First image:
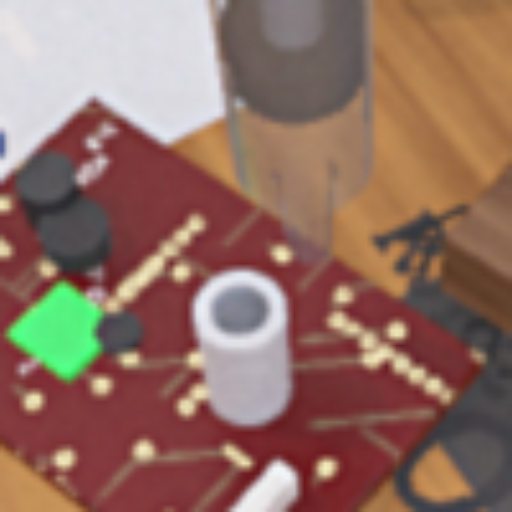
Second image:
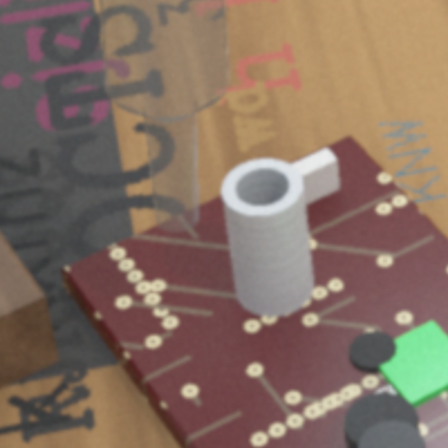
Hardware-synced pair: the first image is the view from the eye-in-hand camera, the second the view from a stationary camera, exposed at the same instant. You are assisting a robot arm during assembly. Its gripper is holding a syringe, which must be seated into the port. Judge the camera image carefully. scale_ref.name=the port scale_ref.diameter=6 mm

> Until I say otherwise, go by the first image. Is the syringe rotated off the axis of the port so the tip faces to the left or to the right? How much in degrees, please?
right, 1°
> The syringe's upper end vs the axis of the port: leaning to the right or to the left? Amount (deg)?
left, 1°
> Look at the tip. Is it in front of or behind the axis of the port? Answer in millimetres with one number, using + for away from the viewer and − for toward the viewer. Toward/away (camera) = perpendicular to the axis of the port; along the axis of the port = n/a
7
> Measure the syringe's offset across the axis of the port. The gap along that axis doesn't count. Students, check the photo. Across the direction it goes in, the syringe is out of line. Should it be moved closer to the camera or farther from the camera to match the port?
Closer
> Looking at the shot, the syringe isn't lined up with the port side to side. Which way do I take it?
Left
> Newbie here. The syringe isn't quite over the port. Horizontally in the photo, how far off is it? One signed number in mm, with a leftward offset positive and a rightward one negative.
-7 mm
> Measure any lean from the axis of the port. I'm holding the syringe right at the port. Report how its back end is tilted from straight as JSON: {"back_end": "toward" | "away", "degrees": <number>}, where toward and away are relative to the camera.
{"back_end": "toward", "degrees": 8}
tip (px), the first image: (310, 243)
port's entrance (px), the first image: (239, 310)
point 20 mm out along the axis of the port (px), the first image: (225, 189)
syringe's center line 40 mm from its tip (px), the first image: (292, 14)
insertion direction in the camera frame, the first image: [0.00, 0.50, 0.87]
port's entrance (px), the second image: (262, 186)
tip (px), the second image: (177, 219)
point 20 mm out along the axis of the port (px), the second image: (244, 46)
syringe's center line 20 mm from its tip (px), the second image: (166, 63)
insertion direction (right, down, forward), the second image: [0.05, 0.79, 0.61]
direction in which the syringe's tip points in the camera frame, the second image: [0.00, 0.86, 0.51]
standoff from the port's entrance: 0 mm
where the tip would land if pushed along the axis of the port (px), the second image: (177, 221)
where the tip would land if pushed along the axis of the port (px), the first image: (310, 245)
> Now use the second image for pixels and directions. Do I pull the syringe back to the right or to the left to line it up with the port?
right
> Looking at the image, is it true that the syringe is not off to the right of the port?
Yes
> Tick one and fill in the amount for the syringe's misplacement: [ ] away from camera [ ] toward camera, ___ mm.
Toward camera, 3 mm
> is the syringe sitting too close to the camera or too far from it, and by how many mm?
too close to the camera, 3 mm
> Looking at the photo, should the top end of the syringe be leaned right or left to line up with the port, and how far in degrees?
Left, 4°
